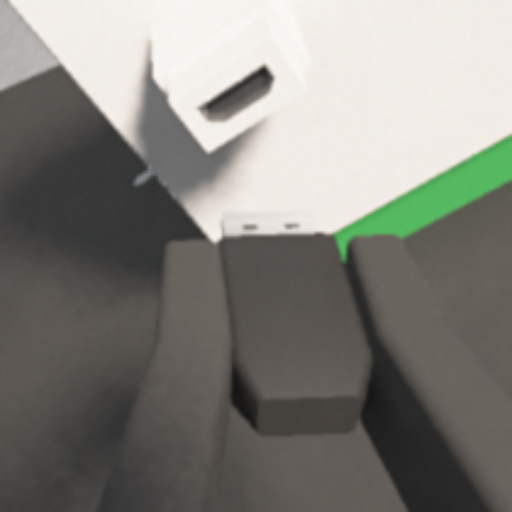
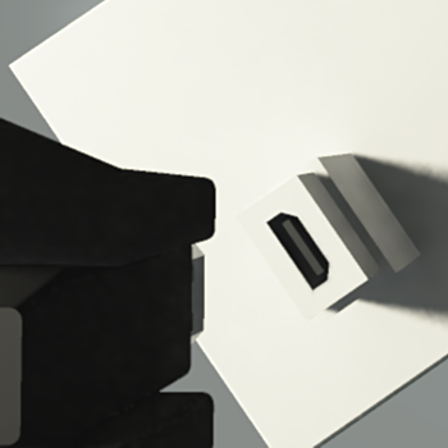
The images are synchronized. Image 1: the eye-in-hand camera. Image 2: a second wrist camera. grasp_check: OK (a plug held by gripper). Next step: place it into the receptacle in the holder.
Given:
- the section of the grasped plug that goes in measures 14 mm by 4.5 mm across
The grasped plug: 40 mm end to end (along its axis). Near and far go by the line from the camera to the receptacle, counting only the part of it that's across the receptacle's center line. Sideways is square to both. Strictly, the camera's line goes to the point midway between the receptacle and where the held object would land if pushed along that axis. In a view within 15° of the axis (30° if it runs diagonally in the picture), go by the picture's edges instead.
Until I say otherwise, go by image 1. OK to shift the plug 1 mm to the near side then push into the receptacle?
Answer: No. That move goes the wrong way. Twist the plug 35 degrees counterclockwise, as seen from its tail end. Move the plug 1 mm to the far side. Then push it straight in.
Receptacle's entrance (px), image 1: (238, 96)
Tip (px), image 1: (266, 222)
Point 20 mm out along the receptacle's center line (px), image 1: (250, 151)
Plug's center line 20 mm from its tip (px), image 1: (284, 307)
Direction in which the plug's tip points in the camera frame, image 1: [-0.04, -0.66, 0.75]
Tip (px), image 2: (188, 292)
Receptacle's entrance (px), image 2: (301, 248)
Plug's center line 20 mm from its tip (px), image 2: (106, 325)
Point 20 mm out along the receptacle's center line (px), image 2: (259, 265)
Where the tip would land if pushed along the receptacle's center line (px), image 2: (296, 247)
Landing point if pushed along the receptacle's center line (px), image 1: (239, 92)
